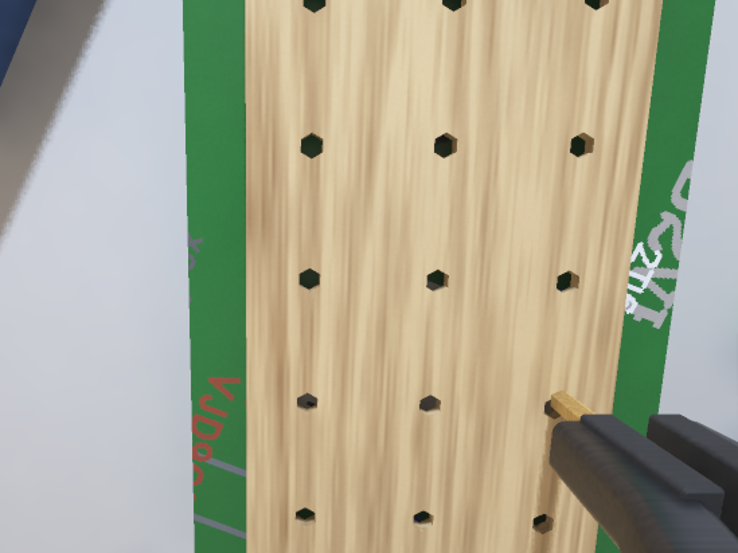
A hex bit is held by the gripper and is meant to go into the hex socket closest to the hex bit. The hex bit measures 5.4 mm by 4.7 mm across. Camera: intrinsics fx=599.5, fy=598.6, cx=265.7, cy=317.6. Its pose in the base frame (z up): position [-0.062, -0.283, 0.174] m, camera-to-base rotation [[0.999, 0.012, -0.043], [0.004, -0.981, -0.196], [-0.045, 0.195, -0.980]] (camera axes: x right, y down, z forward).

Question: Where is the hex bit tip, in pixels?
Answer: (560, 400)
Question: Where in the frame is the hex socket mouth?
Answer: (555, 408)
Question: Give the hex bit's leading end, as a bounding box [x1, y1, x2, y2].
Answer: [550, 390, 571, 410]
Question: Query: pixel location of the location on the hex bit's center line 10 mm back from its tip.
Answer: (574, 411)
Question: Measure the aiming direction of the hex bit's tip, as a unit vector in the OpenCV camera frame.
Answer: [0.18, -0.12, 0.98]
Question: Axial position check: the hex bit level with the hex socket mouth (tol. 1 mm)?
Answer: yes
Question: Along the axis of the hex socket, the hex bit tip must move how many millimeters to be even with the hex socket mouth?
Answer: 0.5 mm
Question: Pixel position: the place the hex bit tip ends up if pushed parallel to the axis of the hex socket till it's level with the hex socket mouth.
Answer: (559, 399)
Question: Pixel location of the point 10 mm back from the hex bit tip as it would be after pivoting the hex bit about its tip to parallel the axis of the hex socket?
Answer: (580, 415)
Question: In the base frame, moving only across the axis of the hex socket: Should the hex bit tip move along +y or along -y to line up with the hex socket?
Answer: -y
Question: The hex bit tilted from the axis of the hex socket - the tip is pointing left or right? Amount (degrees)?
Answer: right, 7.8°
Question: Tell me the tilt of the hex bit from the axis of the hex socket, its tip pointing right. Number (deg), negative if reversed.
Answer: 7.8
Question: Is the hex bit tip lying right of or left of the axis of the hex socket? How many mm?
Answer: right, 1.0 mm
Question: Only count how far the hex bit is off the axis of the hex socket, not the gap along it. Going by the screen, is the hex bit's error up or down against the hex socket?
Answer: The error is up on the screen.
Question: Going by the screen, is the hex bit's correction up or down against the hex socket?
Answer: The correction is down on the screen.
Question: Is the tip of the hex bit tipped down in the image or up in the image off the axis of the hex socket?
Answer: down
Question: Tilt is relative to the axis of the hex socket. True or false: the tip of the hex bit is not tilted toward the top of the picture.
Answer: True
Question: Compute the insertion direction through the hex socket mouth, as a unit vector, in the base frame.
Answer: [0.00, 0.00, -1.00]
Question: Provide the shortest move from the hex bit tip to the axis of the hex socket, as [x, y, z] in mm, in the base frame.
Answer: [-1.0, -2.2, 0.0]
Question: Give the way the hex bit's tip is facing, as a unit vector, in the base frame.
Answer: [0.14, -0.08, -0.99]
